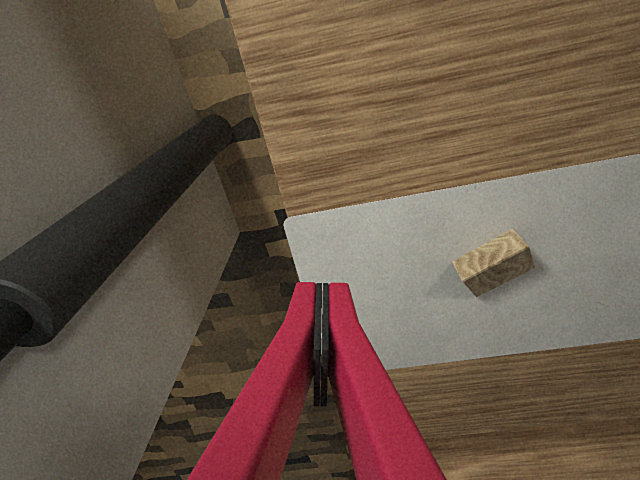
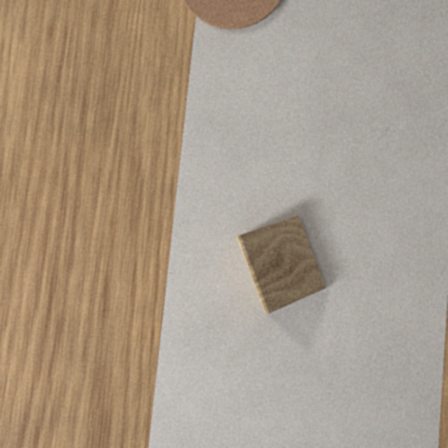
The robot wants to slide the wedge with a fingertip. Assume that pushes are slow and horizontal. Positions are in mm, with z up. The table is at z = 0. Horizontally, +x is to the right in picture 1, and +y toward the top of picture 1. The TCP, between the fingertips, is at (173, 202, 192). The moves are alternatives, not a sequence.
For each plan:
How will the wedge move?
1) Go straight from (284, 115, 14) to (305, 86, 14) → It slides, and turns counterclockwise by about 35° (seen from above).
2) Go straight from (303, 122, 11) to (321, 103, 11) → It slides along with almost no turn.
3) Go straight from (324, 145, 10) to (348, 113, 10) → It slides, and turns clockwise by about 40° (seen from above).
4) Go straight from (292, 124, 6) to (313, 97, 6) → It slides, and turns counterclockwise by about 25° (seen from above).
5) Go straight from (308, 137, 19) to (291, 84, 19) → It slides, and turns counterclockwise by about 25° (seen from above).
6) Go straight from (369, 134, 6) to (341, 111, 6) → It slides along with almost no turn.
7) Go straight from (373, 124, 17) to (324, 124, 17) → It slides, and turns counterclockwise by about 35° (seen from above).
